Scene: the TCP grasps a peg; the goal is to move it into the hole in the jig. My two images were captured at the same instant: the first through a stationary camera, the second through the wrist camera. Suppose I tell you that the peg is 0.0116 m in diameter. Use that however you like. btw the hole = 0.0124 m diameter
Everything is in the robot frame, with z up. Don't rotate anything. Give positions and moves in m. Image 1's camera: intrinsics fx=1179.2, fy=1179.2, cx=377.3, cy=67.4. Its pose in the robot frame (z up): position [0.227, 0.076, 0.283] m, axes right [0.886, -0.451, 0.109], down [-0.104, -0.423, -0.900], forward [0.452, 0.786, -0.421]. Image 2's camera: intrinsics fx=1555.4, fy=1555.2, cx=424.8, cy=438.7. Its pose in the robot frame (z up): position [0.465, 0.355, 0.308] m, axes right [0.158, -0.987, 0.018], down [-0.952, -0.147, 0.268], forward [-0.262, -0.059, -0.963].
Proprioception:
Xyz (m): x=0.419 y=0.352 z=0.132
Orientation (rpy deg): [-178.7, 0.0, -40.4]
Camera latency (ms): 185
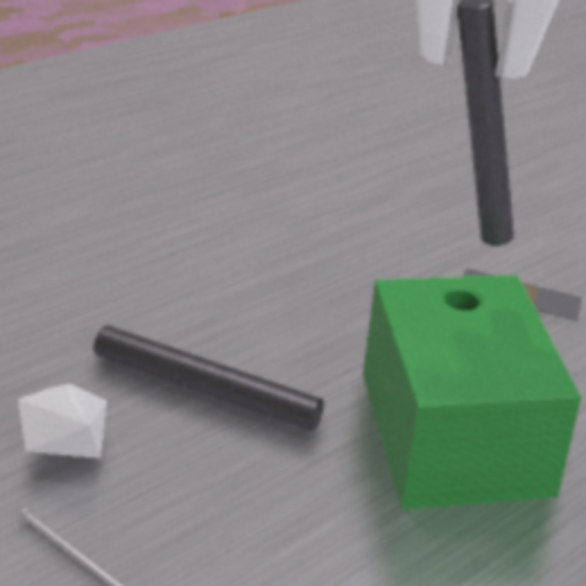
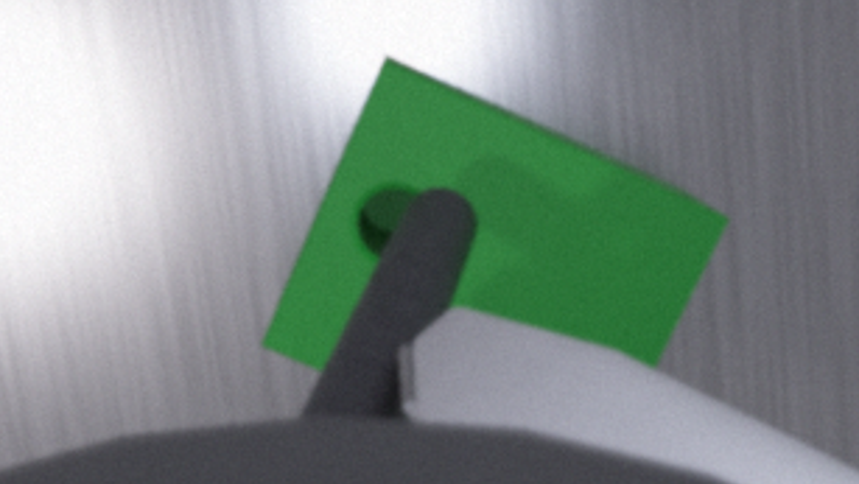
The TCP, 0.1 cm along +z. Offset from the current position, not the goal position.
x=0.000 y=0.000 z=0.001
